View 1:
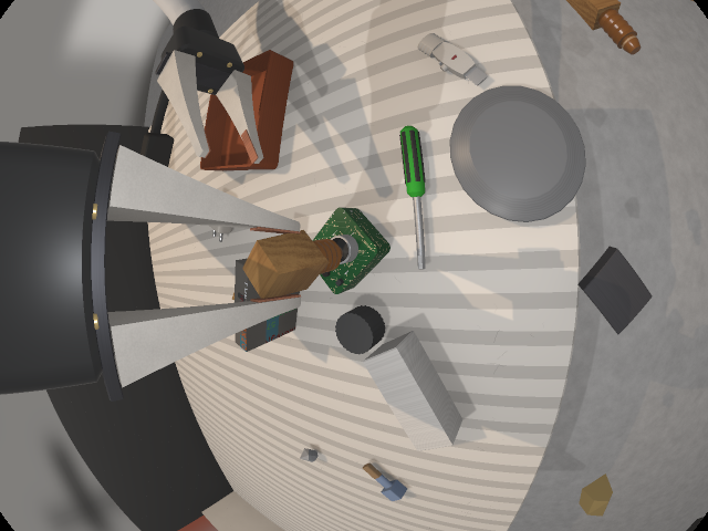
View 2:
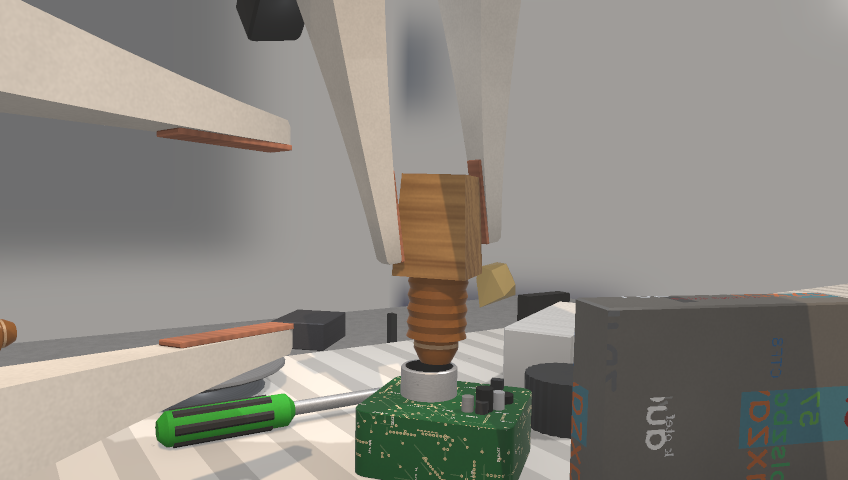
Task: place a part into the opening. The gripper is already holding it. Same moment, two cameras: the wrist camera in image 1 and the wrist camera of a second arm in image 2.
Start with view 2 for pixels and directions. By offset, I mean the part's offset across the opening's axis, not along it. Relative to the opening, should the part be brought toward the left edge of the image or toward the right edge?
It should be brought toward the left edge.
